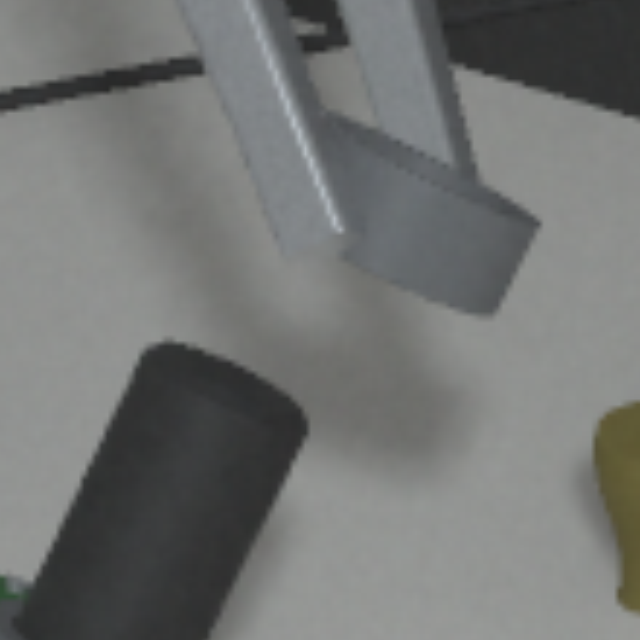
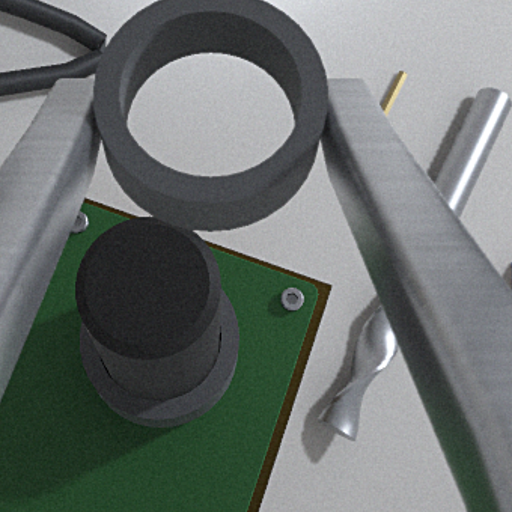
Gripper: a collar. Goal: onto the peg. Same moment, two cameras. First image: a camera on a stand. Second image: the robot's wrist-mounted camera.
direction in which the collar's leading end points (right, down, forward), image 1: [-0.45, 0.86, 0.24]
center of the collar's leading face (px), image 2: (210, 127)
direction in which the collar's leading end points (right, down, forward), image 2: [0.00, 0.40, 0.92]

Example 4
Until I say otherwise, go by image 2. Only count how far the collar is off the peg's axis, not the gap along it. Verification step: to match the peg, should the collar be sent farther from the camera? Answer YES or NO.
NO

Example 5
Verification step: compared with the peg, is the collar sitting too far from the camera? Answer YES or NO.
YES
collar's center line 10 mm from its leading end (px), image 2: (210, 101)
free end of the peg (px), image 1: (233, 377)
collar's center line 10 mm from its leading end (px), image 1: (412, 191)
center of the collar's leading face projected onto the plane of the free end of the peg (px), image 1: (293, 434)
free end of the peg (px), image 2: (147, 283)
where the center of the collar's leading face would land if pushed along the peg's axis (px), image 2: (210, 185)
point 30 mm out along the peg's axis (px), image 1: (325, 185)
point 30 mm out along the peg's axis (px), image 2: (136, 231)
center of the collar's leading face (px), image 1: (379, 258)
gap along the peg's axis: 26.6 mm

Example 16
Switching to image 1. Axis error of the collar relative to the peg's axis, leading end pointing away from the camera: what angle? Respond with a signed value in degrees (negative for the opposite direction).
0
